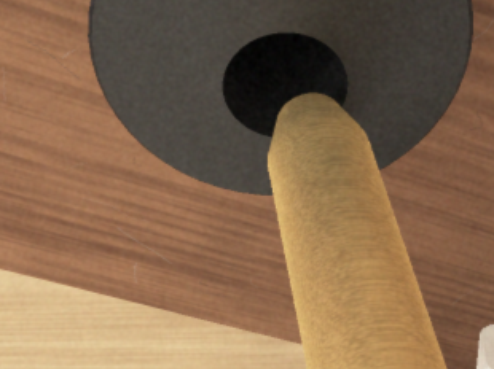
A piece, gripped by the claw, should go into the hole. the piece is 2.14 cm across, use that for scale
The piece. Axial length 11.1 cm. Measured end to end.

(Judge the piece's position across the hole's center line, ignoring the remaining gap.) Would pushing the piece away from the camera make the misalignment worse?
Yes
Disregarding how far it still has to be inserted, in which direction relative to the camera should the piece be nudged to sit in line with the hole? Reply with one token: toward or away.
toward
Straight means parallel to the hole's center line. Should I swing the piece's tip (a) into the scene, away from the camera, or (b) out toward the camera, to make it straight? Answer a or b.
b
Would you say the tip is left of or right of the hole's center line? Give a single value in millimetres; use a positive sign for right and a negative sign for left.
5.0
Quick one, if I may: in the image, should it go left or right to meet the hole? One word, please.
left
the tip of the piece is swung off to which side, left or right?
left
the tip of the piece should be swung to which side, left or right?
right
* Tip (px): [309, 122]
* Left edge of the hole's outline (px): [222, 91]
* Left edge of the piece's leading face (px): [276, 126]
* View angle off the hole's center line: 35°
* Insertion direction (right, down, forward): [0.01, -0.75, 0.66]
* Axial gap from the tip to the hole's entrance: 1.4 mm
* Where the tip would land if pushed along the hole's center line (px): [309, 118]
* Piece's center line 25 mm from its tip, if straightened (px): [313, 200]
